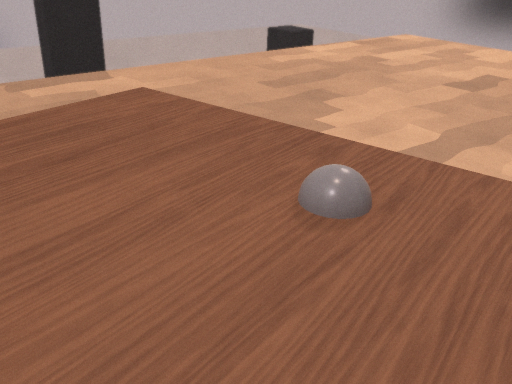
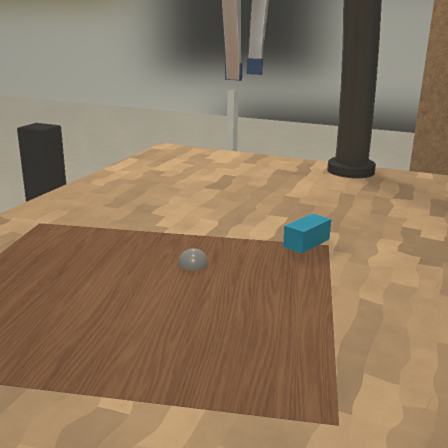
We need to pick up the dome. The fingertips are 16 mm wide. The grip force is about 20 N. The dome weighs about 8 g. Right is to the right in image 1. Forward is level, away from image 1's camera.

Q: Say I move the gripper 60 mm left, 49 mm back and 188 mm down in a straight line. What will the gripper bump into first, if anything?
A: Nothing
